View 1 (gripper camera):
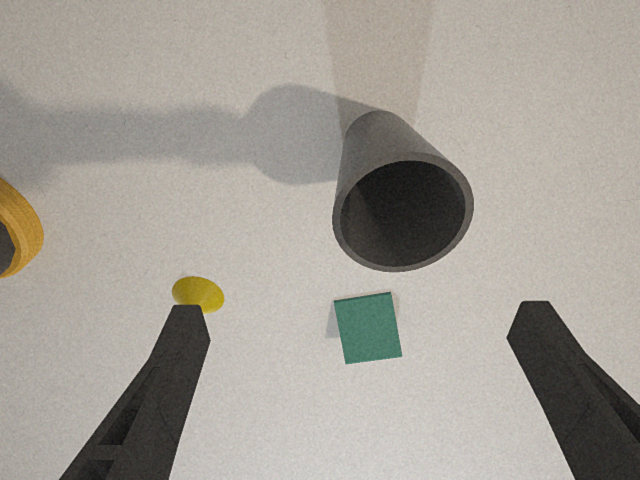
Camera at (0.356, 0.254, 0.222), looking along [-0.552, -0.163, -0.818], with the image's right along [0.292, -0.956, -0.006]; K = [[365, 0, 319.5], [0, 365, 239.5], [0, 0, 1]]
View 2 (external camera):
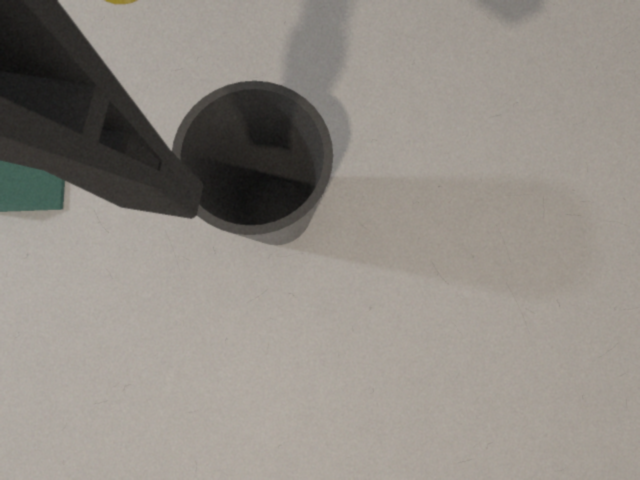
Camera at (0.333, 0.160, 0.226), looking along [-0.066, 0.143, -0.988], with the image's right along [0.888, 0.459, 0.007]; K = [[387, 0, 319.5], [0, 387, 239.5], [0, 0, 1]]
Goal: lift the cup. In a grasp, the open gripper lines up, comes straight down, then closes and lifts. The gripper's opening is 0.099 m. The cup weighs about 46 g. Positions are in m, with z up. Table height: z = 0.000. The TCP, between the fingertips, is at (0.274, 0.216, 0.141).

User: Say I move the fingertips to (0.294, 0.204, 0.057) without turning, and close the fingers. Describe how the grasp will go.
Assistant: It's held firmly, and lifts cleanly.

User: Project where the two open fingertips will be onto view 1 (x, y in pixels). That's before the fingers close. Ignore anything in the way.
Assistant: (282, 171) and (486, 167)

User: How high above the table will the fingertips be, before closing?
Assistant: 0.057 m
